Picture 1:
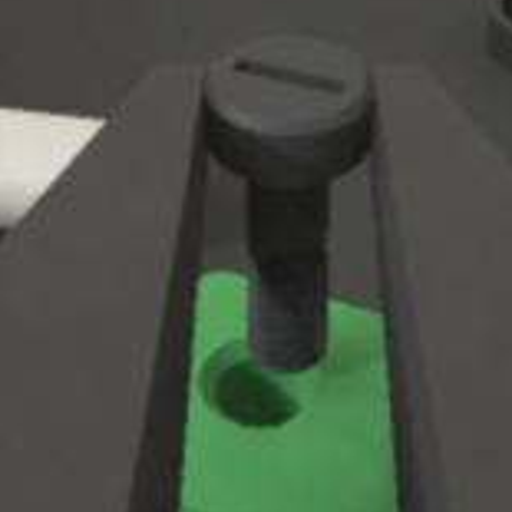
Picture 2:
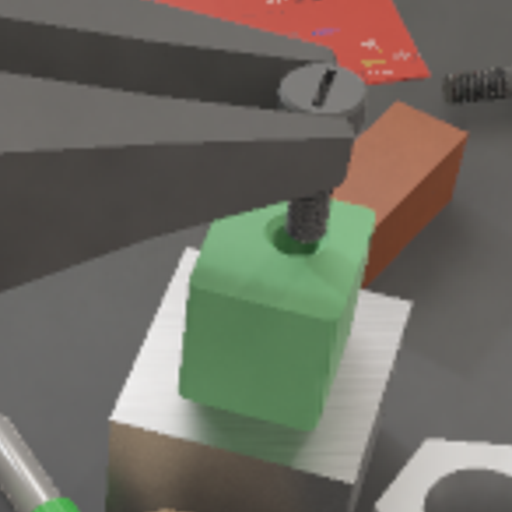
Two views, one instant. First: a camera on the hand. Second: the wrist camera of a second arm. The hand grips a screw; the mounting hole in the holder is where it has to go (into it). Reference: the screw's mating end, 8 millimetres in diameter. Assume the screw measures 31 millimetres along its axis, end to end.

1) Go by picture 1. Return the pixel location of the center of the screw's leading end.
x=287, y=346
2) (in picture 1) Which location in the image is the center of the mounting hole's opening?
x=261, y=379
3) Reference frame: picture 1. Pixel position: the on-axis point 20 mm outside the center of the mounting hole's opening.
x=259, y=210
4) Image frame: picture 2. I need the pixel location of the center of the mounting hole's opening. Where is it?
x=296, y=234
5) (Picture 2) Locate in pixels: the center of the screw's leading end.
x=305, y=229
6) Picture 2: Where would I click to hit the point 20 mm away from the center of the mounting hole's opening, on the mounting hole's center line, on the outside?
x=311, y=147
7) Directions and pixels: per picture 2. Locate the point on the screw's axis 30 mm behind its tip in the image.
x=323, y=93
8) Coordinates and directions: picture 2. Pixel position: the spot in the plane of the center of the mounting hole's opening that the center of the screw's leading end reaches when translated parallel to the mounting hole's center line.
x=303, y=243
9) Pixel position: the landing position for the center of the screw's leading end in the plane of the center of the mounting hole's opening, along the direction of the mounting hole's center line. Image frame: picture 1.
x=287, y=372
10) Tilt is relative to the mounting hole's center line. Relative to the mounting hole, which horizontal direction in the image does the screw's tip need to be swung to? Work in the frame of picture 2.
Left
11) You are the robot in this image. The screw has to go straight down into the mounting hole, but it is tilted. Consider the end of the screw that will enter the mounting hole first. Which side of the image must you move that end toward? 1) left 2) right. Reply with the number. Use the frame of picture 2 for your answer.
1
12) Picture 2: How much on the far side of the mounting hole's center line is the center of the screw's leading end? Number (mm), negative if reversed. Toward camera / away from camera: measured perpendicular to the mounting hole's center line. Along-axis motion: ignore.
-2
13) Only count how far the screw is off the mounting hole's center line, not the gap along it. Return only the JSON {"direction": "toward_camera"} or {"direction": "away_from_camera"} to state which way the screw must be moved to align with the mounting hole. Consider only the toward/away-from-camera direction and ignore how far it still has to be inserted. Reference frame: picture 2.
{"direction": "away_from_camera"}
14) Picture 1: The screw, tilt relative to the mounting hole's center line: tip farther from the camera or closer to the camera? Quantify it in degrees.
Farther, 2 degrees
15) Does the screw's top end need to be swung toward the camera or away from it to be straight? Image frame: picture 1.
The top end needs to be swung away from the camera.
